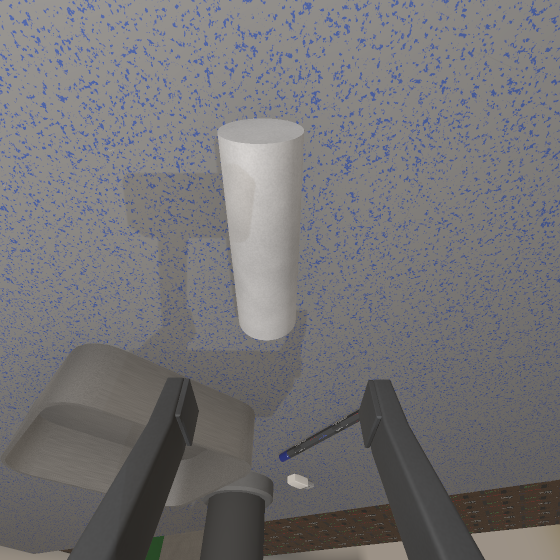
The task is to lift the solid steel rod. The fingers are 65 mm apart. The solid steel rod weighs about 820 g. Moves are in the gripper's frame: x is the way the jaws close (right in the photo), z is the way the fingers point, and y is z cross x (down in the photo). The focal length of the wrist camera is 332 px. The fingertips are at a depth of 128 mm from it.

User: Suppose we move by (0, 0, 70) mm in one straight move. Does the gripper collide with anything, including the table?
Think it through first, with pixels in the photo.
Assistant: Path of the gripper's tip: (278, 395) to (279, 280)
Height above the table: 90 mm to 20 mm
Nothing is in the way.
Answer: No

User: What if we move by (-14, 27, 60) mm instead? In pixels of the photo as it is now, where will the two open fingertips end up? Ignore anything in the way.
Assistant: (199, 325) and (311, 326)

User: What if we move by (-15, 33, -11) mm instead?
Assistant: (165, 460) and (318, 461)
